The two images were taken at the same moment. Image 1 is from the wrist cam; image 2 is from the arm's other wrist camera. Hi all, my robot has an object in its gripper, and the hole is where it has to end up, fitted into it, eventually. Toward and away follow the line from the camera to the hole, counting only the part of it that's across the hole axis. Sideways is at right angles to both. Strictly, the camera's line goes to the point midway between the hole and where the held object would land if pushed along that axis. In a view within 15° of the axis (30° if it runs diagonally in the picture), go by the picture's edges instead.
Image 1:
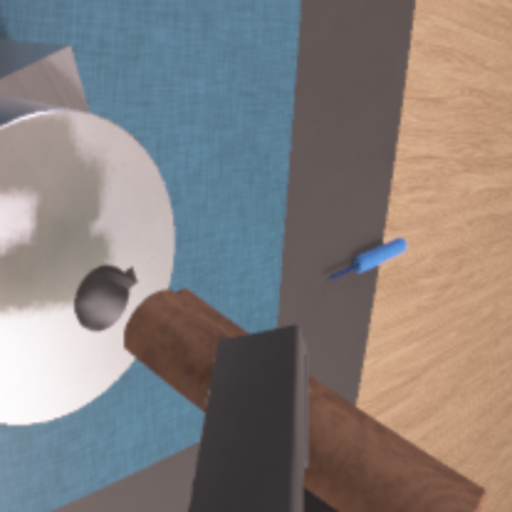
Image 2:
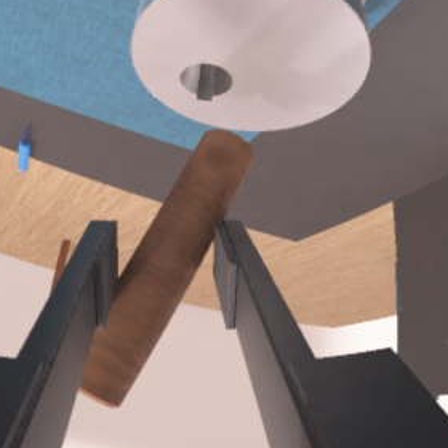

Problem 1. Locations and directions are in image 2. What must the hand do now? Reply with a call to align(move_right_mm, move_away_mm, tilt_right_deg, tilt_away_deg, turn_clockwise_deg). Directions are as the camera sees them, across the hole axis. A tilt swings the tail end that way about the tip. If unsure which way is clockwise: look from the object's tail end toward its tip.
align(-10.6, 6.3, 20, 0, 0)
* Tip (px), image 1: (147, 318)
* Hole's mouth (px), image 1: (102, 298)
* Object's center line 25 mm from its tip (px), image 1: (222, 376)
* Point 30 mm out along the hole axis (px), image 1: (171, 332)
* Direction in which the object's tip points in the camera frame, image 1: [-0.79, -0.45, 0.41]
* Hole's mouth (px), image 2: (206, 80)
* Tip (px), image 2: (229, 144)
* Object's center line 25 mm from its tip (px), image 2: (196, 206)
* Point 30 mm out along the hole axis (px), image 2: (198, 147)
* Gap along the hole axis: 31.5 mm
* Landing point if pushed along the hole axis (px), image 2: (234, 72)
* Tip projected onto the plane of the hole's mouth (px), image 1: (74, 282)
